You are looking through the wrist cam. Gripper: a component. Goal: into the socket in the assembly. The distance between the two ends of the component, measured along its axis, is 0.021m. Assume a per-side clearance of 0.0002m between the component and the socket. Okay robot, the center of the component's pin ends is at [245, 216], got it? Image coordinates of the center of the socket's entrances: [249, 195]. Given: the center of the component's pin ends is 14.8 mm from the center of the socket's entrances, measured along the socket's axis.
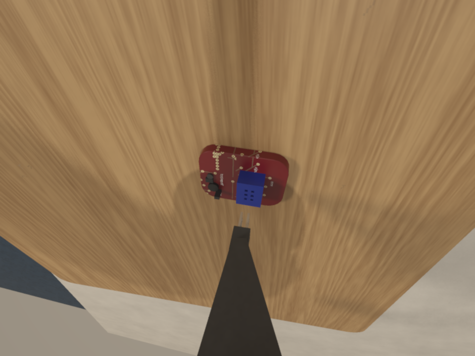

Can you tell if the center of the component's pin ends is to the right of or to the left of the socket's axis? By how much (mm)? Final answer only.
Right, 0.2 mm

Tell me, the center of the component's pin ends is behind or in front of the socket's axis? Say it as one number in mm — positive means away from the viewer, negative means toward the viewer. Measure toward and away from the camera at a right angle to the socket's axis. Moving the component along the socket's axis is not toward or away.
-0.7

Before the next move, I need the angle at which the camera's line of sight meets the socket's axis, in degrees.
50°

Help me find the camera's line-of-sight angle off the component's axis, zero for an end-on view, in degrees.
61°

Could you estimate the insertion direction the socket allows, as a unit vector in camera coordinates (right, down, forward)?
[0.18, -0.71, 0.68]

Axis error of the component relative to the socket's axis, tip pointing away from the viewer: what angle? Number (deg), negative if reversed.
-6

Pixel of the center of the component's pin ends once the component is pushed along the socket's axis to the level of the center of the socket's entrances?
[249, 195]

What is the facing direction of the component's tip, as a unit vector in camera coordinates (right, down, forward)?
[0.18, -0.78, 0.60]
